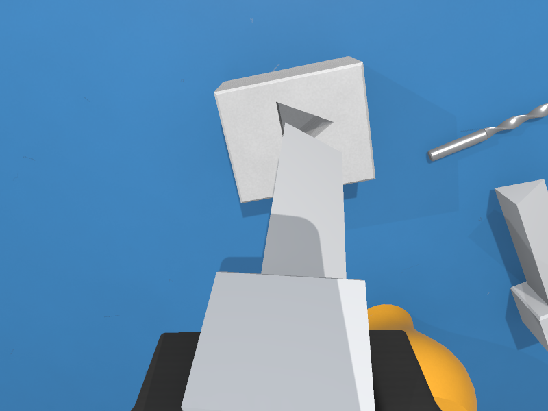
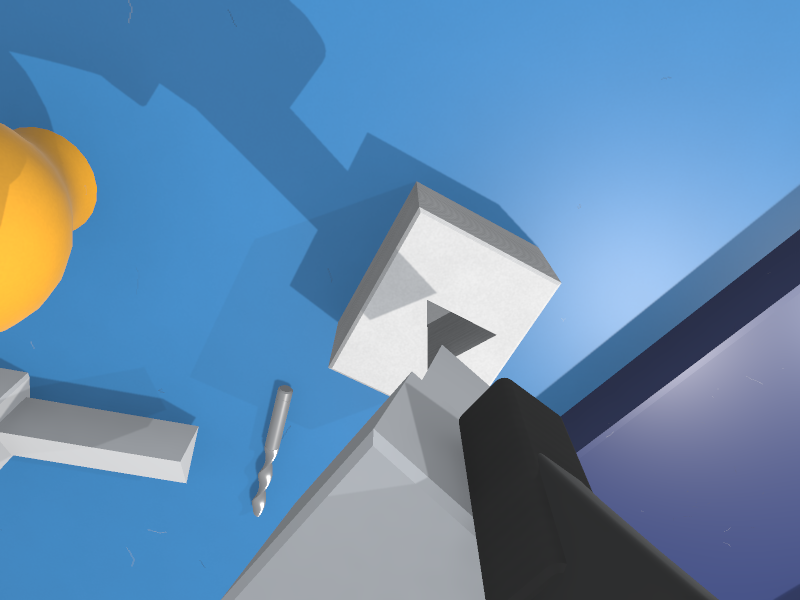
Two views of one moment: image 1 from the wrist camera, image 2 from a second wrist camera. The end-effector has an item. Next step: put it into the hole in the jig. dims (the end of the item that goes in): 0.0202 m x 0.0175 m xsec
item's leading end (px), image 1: (304, 151)
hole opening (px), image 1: (299, 128)
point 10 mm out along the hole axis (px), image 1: (300, 135)
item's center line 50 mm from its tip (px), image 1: (293, 276)
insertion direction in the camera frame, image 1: [0.00, -0.39, 0.92]
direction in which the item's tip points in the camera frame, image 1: [0.10, -0.65, 0.75]
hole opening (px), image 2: (450, 335)
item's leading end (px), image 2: (458, 390)
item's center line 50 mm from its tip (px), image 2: (432, 471)
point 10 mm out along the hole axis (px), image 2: (453, 352)
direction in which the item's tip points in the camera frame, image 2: [0.17, -0.12, 0.98]
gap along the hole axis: 29.5 mm
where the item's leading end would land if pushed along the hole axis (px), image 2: (449, 335)
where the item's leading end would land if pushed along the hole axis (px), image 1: (299, 129)
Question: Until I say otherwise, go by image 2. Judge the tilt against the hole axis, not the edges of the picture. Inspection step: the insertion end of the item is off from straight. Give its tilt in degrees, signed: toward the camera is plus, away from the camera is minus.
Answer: -17.5°
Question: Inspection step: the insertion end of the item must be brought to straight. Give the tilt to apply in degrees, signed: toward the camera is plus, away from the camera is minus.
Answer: 17.5°
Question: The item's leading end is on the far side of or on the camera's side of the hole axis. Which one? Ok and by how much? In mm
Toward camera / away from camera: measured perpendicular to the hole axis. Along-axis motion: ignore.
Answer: camera's side, 0.3 mm
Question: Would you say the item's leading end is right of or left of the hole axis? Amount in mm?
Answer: left, 0.3 mm
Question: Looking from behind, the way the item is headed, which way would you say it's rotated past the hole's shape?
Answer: Clockwise.
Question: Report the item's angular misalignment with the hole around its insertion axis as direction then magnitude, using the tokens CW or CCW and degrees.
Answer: CW 10.3
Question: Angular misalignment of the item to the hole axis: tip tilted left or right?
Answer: right
